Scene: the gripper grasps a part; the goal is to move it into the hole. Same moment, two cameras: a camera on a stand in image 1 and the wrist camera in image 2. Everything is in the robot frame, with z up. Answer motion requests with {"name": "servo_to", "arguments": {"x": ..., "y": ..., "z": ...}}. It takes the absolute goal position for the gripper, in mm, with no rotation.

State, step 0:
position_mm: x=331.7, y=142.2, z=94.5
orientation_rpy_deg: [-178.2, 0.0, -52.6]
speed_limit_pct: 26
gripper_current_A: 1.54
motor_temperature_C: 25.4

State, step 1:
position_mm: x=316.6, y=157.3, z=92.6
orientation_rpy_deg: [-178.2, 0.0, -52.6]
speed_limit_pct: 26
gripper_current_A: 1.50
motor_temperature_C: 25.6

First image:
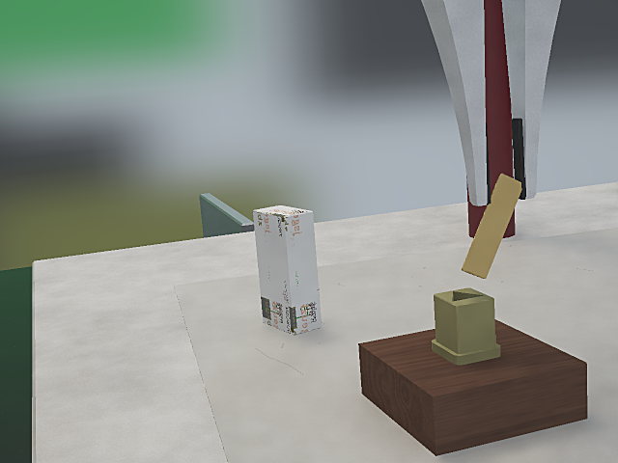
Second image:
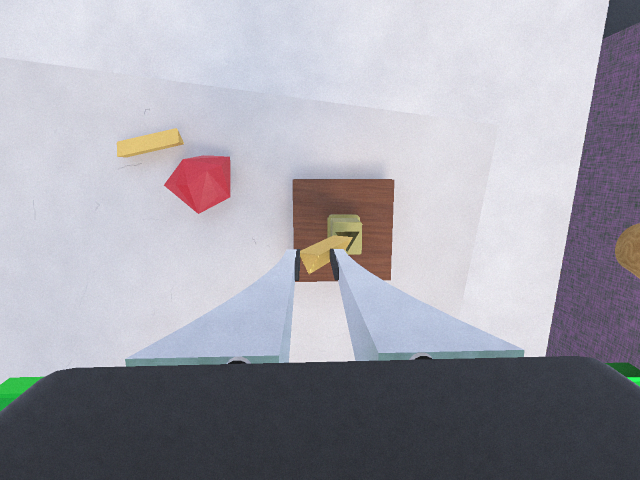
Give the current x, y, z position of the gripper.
x=316.6, y=157.3, z=92.6
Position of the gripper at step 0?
x=331.7, y=142.2, z=94.5
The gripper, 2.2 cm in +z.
{"name": "servo_to", "arguments": {"x": 316.6, "y": 157.3, "z": 114.6}}
